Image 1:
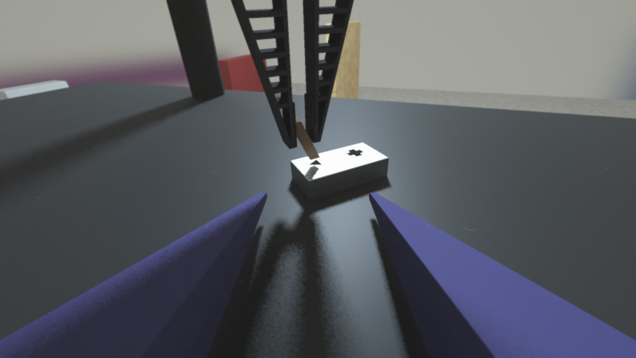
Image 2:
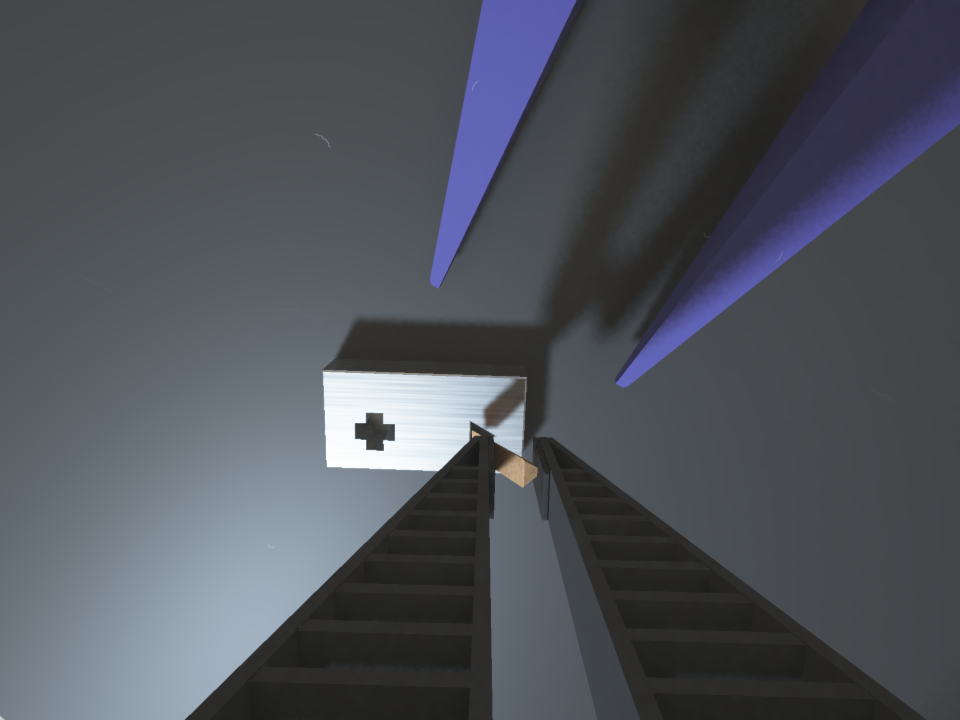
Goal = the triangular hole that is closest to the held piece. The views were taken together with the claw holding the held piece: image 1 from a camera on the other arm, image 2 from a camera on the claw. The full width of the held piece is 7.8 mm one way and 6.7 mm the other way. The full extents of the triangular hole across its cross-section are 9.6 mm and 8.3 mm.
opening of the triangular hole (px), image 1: (315, 163)
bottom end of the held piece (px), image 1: (315, 157)
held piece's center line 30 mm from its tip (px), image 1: (298, 126)
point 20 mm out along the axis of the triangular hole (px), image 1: (314, 137)
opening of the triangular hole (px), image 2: (478, 435)
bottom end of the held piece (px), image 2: (478, 441)
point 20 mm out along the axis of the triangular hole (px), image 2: (476, 461)
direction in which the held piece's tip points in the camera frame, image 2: [-0.40, -0.10, 0.91]
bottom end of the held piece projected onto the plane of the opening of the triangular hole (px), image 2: (478, 435)
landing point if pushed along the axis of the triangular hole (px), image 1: (315, 163)
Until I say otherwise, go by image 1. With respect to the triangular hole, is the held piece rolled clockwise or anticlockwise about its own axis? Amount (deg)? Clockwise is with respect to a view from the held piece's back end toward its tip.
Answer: 0°
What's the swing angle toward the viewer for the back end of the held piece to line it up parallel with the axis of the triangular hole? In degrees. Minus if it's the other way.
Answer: -18
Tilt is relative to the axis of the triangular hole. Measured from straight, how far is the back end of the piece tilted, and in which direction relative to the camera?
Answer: 18°, toward the camera
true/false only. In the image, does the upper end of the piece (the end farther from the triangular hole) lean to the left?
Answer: true
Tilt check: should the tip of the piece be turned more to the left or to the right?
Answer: left
